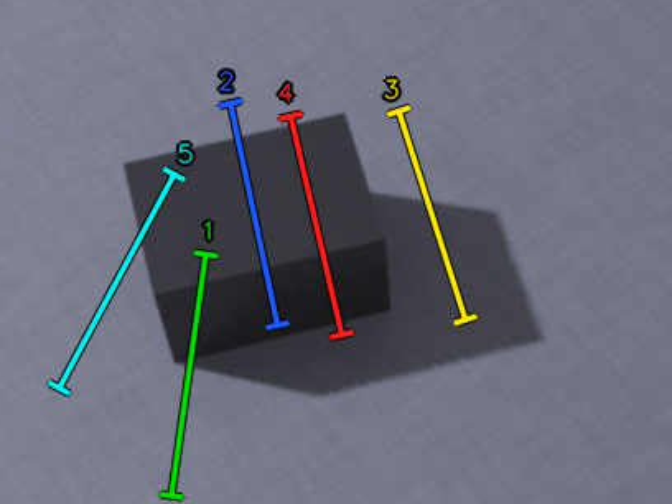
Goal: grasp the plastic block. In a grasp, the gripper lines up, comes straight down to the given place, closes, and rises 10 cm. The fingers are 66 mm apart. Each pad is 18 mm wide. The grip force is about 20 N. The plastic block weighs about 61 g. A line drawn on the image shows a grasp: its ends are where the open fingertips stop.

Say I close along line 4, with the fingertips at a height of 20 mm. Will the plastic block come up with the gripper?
Yes
